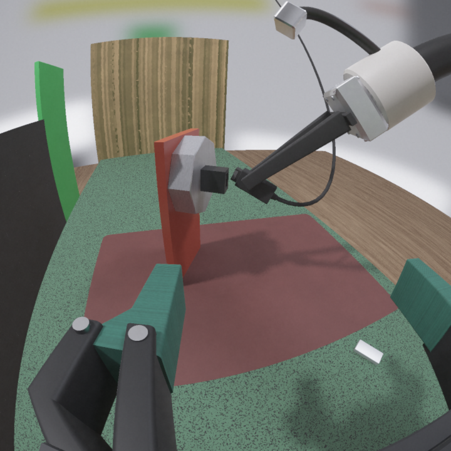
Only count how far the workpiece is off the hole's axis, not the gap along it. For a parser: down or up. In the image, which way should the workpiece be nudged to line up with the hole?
down
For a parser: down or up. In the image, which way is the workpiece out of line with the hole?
up
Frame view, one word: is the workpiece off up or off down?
up
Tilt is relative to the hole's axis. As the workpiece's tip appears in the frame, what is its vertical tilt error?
Tip tilted up
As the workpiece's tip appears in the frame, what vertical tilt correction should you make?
Tip tilted down
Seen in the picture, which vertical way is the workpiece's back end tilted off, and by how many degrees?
Down, 23°
